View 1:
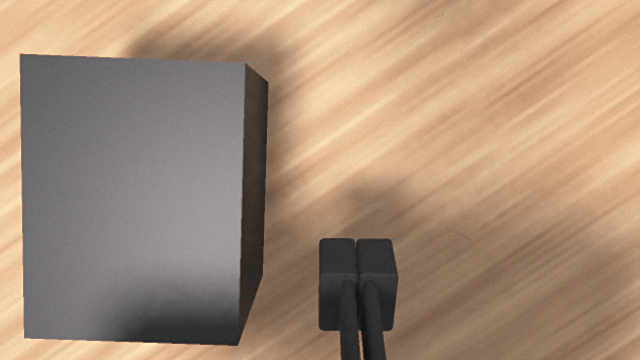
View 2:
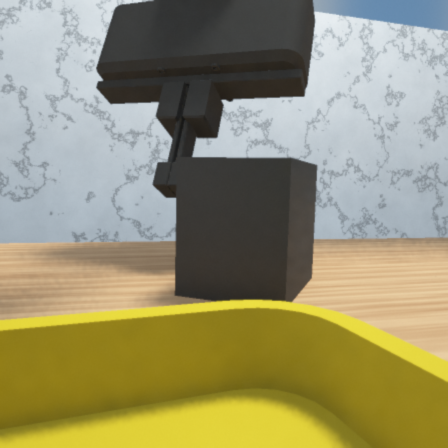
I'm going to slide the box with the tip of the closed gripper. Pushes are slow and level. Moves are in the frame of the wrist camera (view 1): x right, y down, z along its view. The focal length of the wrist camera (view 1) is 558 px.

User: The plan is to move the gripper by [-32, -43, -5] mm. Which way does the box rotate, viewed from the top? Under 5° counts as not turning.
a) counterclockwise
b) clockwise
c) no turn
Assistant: a

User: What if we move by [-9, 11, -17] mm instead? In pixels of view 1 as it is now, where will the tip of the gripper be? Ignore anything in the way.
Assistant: [320, 327]

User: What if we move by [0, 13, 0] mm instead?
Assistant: [354, 314]

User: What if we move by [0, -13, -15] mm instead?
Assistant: [358, 218]
